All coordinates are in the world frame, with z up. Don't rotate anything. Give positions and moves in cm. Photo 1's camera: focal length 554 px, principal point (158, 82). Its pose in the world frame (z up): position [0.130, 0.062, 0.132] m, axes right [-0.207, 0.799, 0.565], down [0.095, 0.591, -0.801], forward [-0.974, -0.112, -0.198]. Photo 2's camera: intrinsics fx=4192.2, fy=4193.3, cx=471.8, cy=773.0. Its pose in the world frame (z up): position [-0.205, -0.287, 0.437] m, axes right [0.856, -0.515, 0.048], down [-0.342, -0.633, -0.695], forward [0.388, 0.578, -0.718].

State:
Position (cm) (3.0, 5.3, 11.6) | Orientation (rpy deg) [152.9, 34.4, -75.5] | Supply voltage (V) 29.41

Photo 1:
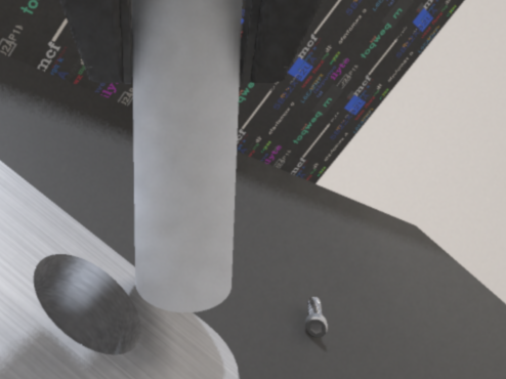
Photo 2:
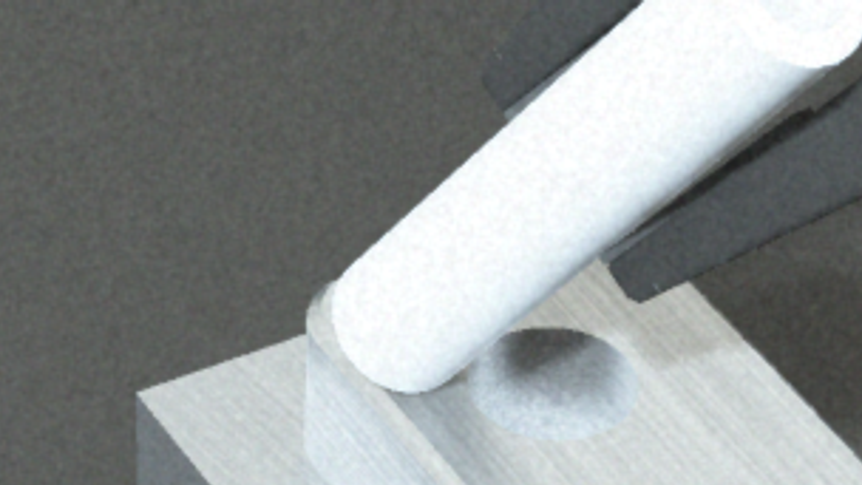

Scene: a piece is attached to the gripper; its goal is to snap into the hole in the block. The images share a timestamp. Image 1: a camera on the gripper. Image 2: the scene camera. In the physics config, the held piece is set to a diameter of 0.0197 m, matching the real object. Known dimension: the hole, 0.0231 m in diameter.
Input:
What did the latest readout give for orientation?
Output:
[152.9, 34.4, -75.5]

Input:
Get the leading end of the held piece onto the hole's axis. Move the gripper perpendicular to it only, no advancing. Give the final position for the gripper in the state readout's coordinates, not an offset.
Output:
(4.6, 4.0, 11.6)
